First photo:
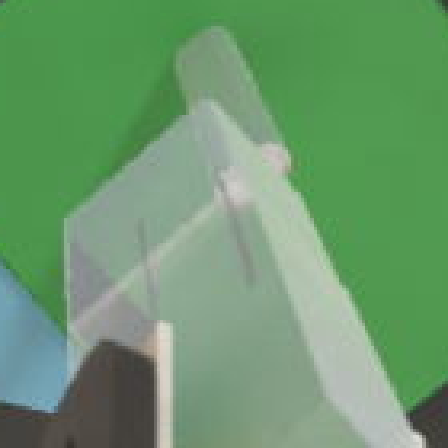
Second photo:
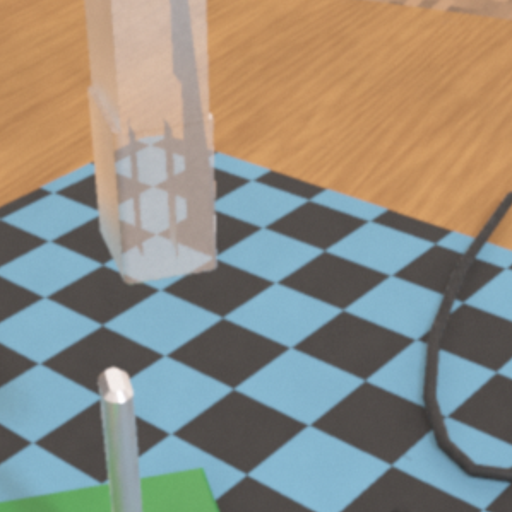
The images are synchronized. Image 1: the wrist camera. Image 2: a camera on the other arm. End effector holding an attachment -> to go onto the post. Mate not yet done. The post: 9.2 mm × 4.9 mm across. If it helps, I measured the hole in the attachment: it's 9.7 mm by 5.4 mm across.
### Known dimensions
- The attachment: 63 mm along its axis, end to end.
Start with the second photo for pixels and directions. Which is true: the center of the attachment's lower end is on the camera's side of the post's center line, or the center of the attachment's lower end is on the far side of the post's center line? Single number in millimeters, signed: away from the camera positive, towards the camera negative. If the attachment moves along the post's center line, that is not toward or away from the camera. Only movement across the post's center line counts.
6.3

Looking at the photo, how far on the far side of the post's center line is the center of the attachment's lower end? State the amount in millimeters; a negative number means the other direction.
6.3

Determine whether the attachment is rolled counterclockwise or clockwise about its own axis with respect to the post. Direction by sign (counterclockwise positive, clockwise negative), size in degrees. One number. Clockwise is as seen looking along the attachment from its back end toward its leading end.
3

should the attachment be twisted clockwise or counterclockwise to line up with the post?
clockwise

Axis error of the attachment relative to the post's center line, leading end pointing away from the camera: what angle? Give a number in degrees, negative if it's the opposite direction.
0
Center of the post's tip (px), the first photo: (255, 180)
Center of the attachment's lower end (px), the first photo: (183, 212)
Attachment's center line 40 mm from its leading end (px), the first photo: (229, 402)
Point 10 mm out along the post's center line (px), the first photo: (267, 212)
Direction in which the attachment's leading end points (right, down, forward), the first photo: [-0.11, -0.18, 0.98]
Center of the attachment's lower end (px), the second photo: (156, 249)
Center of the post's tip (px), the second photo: (114, 379)
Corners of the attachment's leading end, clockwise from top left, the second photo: (99, 229), (184, 215), (218, 269), (125, 286)
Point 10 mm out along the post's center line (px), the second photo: (110, 328)
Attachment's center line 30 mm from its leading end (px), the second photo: (146, 64)
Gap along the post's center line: 20.1 mm
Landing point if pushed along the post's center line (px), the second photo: (163, 353)
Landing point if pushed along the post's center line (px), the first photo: (166, 147)
